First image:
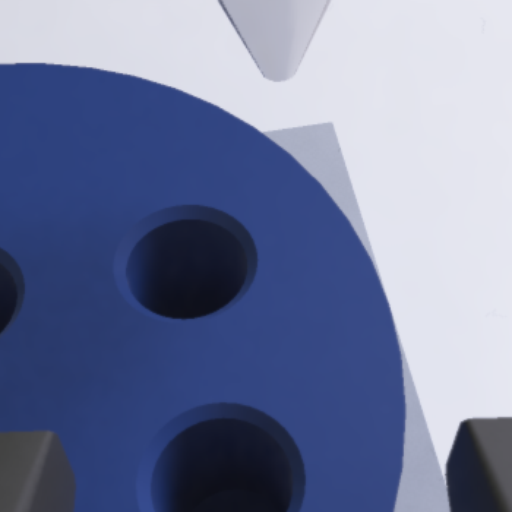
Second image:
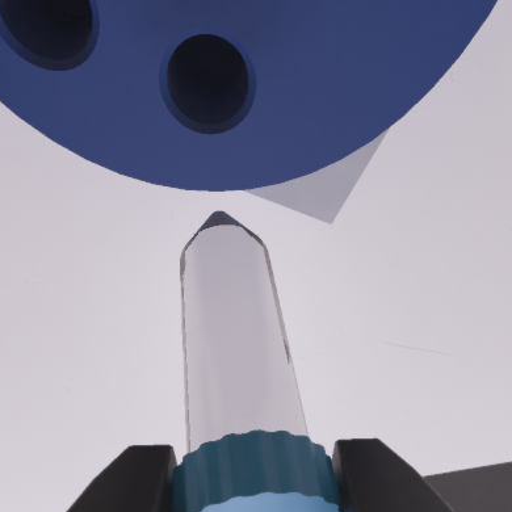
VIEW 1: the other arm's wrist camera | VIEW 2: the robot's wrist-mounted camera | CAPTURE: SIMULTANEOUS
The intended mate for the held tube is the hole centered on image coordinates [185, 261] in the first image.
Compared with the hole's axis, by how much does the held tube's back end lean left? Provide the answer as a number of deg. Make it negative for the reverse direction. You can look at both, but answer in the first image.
2
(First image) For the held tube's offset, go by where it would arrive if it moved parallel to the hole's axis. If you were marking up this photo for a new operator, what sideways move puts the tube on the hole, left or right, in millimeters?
Left, 19 mm
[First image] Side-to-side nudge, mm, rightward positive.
-19 mm
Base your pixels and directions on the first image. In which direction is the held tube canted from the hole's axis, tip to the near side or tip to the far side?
near side
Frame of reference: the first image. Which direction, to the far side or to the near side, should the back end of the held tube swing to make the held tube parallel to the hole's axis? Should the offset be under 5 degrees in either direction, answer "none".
none
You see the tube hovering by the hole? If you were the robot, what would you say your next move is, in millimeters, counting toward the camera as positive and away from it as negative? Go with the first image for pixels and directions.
+12 mm
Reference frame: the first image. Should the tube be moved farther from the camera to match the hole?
No
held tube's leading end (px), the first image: (278, 70)
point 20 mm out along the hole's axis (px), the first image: (171, 189)
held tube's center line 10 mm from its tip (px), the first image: (276, 12)
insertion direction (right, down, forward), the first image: [0.01, 0.47, 0.88]
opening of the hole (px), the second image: (208, 84)
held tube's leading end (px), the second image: (219, 219)
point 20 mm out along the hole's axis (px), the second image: (207, 115)
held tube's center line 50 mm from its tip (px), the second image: (236, 349)
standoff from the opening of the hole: 32 mm
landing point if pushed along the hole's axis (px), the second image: (218, 163)
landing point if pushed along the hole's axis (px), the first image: (279, 202)
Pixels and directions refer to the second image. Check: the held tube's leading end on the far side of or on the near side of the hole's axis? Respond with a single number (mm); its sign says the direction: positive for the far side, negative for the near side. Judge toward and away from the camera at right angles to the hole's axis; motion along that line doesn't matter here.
22
